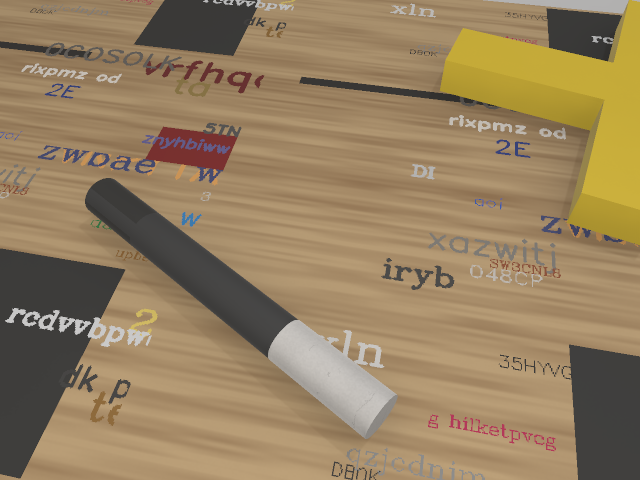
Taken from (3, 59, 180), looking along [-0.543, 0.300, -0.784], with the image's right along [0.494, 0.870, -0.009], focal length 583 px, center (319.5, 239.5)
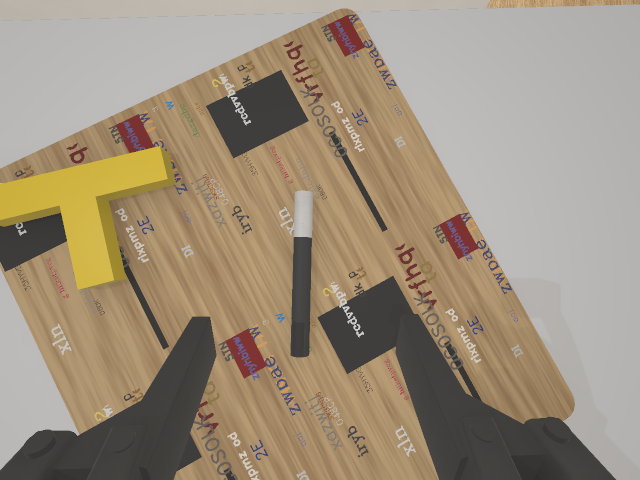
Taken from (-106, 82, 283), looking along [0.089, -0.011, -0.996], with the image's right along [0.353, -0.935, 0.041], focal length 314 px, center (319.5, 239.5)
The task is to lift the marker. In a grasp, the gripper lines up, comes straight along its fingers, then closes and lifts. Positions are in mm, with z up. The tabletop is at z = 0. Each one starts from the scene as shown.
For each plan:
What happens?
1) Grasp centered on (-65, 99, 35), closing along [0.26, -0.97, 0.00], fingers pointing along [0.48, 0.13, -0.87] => The fingers miss it, and close on air.
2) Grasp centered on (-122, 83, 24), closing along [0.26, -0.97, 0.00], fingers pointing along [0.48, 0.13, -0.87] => The fingers miss it, and close on air.
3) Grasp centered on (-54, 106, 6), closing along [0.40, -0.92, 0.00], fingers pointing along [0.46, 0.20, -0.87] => It's held firmly, and lifts cleanly.
